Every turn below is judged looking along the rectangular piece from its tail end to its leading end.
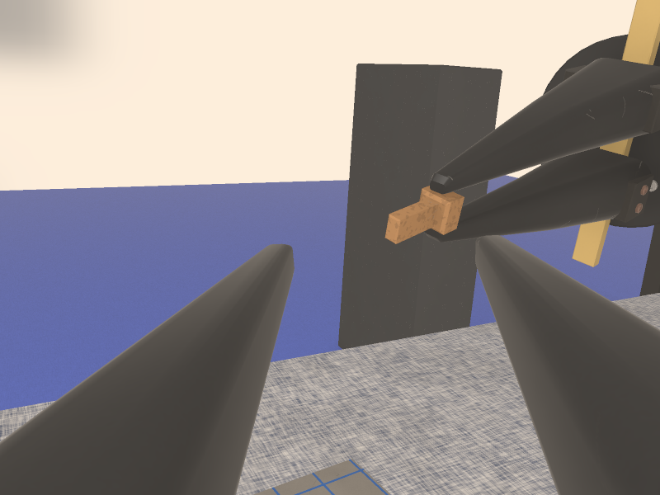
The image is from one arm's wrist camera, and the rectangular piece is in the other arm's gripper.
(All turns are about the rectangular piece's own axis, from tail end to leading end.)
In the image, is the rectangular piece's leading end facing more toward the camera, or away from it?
toward
